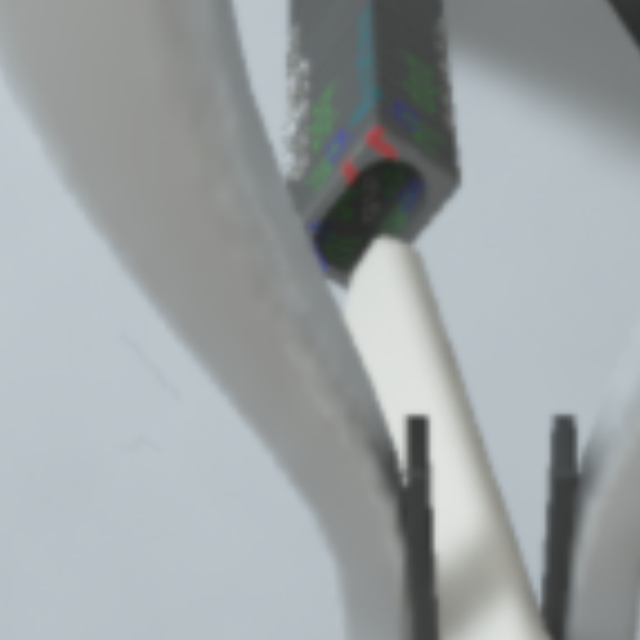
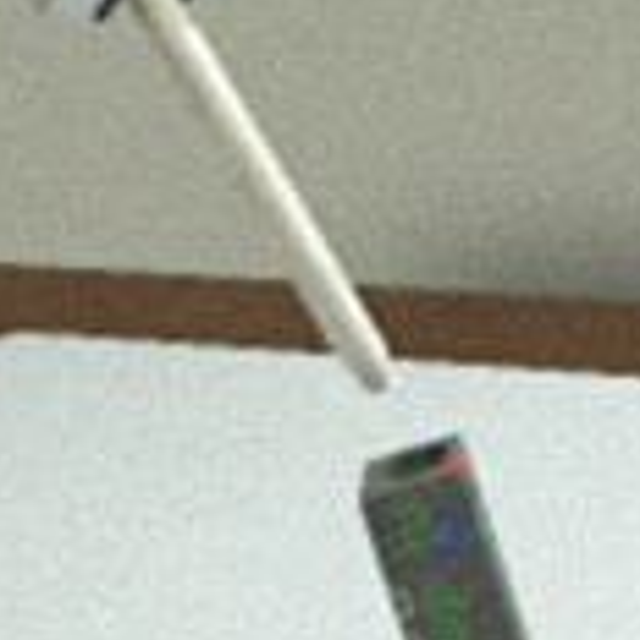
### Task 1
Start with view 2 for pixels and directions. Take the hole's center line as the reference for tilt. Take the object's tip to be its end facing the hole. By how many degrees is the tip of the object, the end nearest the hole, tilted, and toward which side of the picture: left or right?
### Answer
12° to the right
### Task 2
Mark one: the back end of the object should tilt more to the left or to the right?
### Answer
right
